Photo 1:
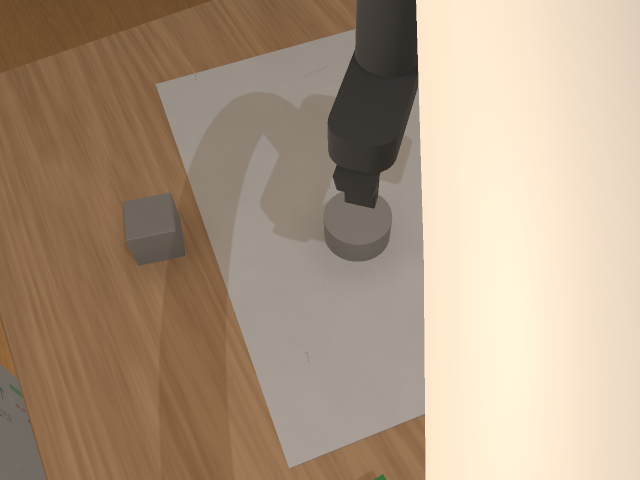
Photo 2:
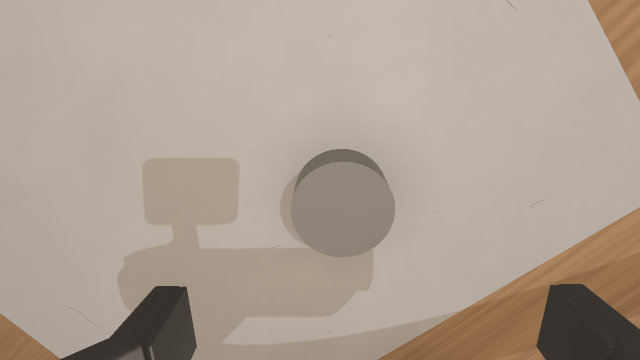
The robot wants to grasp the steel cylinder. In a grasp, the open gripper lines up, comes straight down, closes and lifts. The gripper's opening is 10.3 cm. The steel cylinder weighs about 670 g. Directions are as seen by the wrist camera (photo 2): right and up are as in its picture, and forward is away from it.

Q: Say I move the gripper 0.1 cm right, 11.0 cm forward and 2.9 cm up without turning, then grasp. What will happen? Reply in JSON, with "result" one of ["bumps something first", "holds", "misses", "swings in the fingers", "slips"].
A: {"result": "holds"}

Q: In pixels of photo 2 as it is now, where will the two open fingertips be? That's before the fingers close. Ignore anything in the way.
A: (259, 199) and (429, 197)

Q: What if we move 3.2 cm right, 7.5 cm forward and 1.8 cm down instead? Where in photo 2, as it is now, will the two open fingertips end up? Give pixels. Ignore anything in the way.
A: (308, 295) and (512, 294)

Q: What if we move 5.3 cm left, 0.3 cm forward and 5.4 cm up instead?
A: (23, 138) and (358, 133)

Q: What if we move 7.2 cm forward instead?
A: (244, 261) and (450, 260)

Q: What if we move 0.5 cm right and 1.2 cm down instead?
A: (208, 355) and (559, 355)
